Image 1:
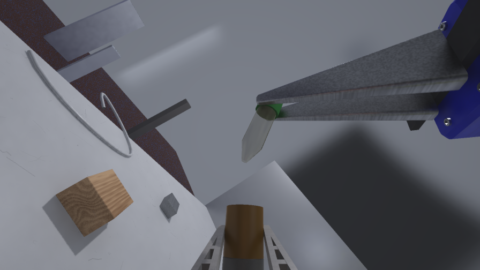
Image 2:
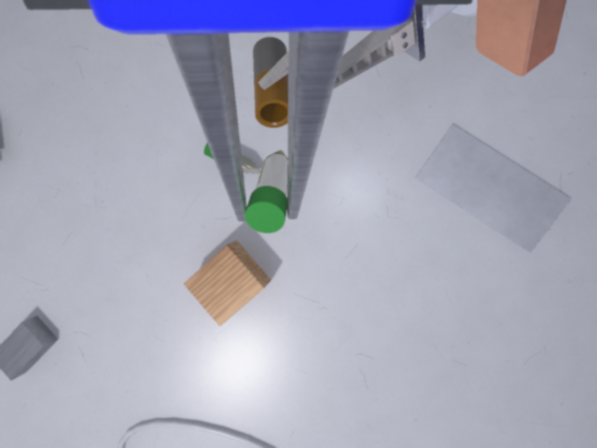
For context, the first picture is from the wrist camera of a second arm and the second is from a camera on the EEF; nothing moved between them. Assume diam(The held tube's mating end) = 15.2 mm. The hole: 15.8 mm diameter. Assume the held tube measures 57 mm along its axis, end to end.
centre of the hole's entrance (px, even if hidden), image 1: (244, 207)
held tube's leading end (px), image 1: (244, 161)
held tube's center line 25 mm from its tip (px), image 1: (257, 132)
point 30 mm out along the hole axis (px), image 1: (246, 160)
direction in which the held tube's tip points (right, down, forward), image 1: [-0.40, 0.79, -0.46]
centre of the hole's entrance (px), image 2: (274, 114)
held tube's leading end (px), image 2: (280, 152)
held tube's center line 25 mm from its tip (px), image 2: (274, 178)
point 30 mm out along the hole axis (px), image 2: (276, 153)
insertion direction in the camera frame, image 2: [-0.08, -0.85, 0.53]
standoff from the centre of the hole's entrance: 29 mm
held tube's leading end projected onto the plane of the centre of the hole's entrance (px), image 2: (277, 115)
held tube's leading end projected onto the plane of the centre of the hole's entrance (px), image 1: (242, 206)
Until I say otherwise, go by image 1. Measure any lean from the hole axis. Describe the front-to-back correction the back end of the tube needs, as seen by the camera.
Leaning toward the camera
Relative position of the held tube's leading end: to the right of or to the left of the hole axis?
left
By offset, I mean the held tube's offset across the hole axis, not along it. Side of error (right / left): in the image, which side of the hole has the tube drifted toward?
Left
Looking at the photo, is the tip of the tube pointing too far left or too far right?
It's pointing too far left.
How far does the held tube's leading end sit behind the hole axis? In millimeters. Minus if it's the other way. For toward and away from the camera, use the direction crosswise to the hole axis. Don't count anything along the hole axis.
-2
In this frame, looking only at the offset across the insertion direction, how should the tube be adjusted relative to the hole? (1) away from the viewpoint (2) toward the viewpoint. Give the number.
1
